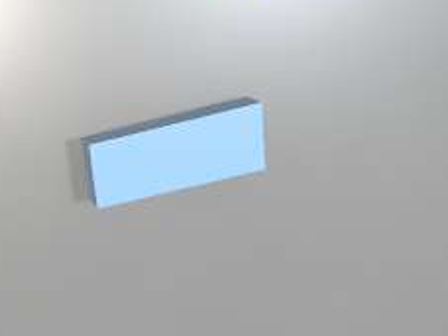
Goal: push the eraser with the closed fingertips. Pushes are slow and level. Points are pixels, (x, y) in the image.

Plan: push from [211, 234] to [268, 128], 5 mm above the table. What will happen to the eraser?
It slides, and turns counterclockwise by about 30° (seen from above).
